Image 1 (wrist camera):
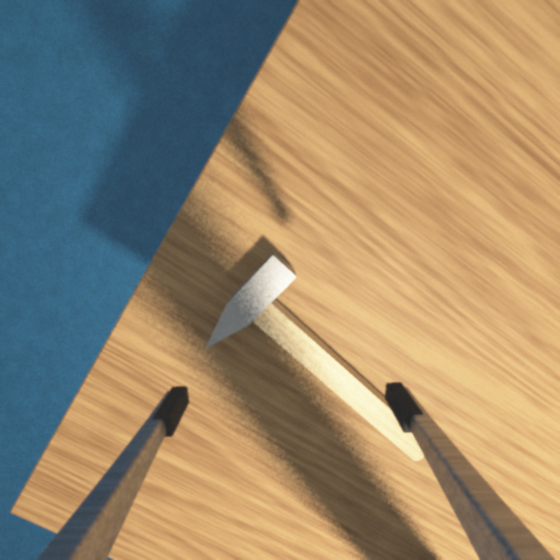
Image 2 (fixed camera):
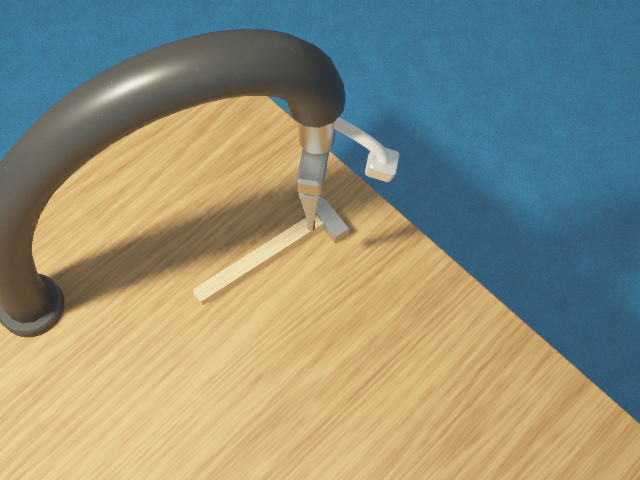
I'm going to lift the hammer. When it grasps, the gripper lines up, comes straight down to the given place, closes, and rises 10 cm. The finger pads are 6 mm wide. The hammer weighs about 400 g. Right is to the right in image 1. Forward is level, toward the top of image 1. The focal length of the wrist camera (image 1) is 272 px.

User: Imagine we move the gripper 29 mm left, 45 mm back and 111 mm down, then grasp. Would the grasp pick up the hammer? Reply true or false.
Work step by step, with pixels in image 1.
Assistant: Open fingertips: (202, 356) and (299, 354)
Their height above the table: 14 mm
Way in: a finger hits the hammer at (300, 360).
Answer: false

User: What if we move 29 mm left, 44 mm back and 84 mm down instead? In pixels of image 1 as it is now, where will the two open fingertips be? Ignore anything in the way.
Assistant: (192, 372) and (301, 370)

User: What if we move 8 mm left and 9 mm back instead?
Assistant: (171, 412) and (363, 409)
